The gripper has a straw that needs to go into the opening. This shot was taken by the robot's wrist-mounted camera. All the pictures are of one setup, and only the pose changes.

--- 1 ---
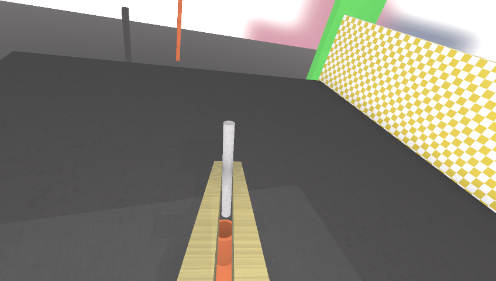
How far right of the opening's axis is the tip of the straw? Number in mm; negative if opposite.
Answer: 1
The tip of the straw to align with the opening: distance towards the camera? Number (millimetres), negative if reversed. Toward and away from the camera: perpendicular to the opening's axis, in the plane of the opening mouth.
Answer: 3
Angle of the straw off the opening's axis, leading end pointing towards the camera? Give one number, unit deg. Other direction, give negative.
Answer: 0
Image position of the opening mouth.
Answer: [224, 229]
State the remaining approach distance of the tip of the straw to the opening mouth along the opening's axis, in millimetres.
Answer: 14 mm

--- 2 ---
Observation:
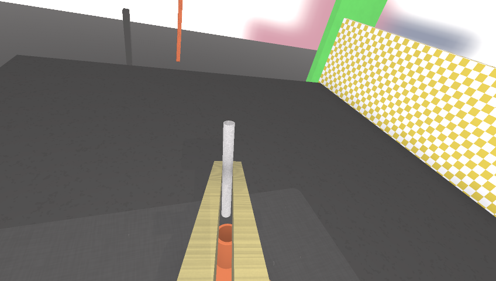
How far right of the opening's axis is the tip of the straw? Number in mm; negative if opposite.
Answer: -2
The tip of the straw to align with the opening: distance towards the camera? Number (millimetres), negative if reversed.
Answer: 0
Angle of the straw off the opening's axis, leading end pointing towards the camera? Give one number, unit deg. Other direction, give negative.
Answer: 0
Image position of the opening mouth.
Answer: [227, 233]
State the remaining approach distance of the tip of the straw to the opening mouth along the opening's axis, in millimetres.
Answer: 22 mm

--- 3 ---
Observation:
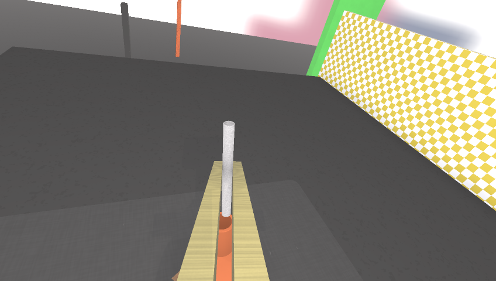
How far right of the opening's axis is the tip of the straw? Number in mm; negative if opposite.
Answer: 3
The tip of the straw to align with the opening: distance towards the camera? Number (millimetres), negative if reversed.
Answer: -2
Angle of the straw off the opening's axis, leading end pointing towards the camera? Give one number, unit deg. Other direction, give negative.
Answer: 0
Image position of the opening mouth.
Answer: [221, 221]
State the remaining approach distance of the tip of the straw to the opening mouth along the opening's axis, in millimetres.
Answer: 11 mm

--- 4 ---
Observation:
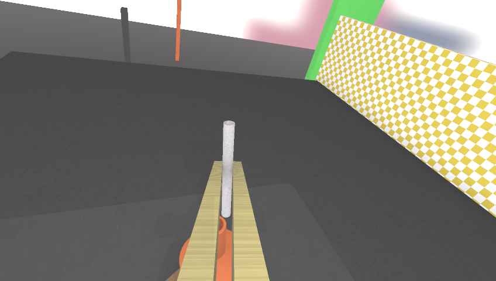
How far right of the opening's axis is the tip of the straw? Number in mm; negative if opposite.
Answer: 10
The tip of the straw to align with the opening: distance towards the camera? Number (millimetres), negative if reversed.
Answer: -4
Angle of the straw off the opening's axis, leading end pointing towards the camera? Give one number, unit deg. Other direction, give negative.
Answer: 0
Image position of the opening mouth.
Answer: [213, 224]
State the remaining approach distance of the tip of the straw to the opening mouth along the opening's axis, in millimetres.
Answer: 15 mm

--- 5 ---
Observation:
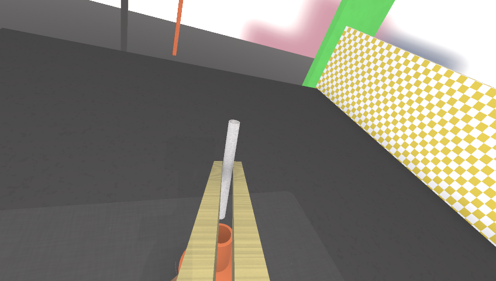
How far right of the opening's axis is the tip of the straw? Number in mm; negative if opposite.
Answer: -2
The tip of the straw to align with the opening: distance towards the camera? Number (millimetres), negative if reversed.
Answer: 8
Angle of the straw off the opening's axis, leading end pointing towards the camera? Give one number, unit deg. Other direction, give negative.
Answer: 3
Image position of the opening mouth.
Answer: [220, 234]
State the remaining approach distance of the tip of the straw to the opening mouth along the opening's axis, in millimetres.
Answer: 10 mm

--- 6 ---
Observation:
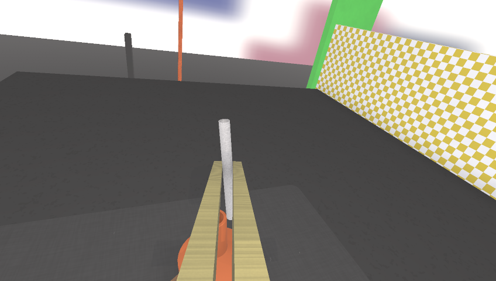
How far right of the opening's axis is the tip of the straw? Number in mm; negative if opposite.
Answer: 14
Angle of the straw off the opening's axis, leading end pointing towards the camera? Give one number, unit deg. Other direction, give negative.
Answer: 0
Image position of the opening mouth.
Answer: [212, 217]
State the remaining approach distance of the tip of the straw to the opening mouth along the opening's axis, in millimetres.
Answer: 0 mm
